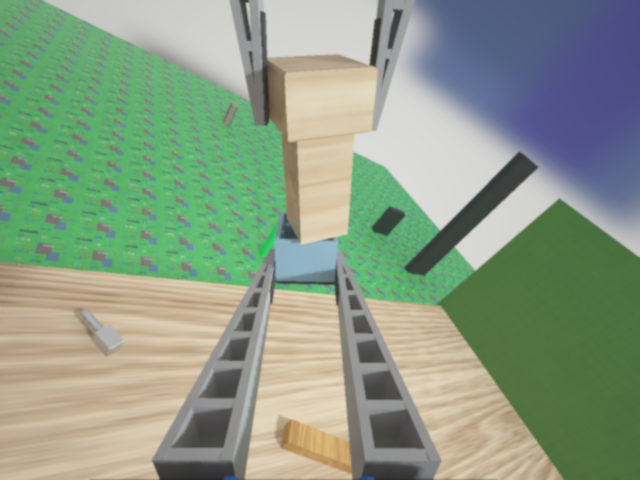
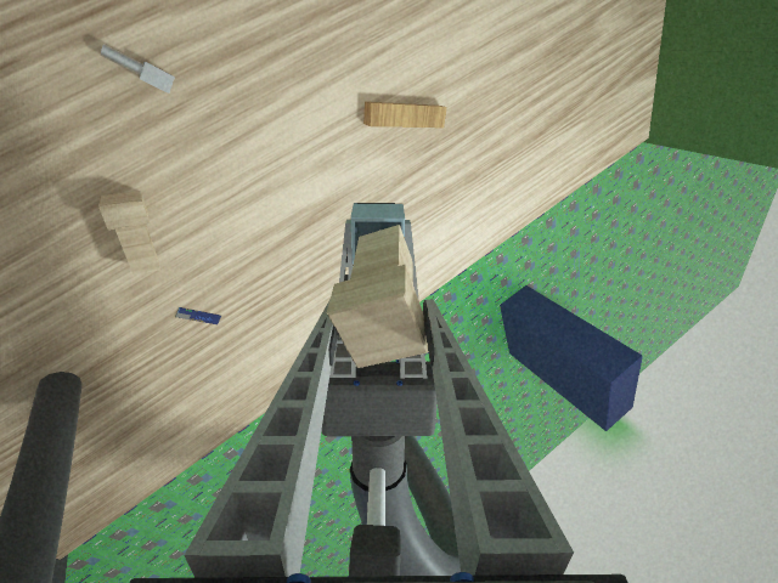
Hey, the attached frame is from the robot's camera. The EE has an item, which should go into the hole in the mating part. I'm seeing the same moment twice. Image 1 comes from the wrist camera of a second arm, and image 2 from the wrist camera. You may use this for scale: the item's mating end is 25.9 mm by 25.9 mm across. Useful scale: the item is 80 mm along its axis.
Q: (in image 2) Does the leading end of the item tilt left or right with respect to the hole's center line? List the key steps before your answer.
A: Leading end at (386, 248)
50 mm back along its center line: (382, 296)
If it were straight, that would be at (386, 289)
The difference has a component of 4.4 px left
At about 1.96 px/mm, that's 4.4 / 1.96 = 2.2 mm
Its tail end leans asin(2.2 / 50) = 3° that way, so its leading end points right
So: right
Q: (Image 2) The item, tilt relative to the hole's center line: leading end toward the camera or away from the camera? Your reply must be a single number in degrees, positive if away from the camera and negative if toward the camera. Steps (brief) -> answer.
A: If it were straight, the item would be seen about 24° from end-on
It's seen about 29° from end-on
Its tail end leans 29 - 24 = 5° away from the camera, so its leading end points toward the camera
So: -5
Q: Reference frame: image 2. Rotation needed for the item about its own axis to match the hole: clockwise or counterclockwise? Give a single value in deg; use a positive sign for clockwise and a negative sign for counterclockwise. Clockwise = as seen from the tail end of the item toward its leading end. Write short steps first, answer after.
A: Across its leading end, its midline runs from (366, 254) to (406, 243)
Matched to the hole, that would run from (365, 248) to (407, 249)
So it's rolled about 20° counterclockwise
So: 20
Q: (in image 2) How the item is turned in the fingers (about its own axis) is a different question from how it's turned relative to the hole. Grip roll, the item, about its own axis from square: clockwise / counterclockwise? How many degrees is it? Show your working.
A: Across its leading end, its midline runs from (366, 254) to (406, 243)
Square in the fingers, that would run from (365, 248) to (407, 249)
So it's rolled about 20° counterclockwise
So: 20 degrees counterclockwise
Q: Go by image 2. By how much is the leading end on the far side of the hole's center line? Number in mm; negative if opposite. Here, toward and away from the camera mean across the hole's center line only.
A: 2.9
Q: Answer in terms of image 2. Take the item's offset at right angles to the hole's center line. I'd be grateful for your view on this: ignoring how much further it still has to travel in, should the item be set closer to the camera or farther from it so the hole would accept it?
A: closer
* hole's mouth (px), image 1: (306, 225)
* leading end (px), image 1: (316, 225)
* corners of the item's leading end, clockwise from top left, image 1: (287, 218), (329, 209), (347, 233), (301, 244)
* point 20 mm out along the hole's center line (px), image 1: (307, 193)
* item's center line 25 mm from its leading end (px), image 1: (316, 185)
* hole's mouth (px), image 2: (377, 243)
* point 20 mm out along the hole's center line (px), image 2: (377, 257)
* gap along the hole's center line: 1.9 mm
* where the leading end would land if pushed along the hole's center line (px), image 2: (386, 247)
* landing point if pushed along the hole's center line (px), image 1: (316, 228)
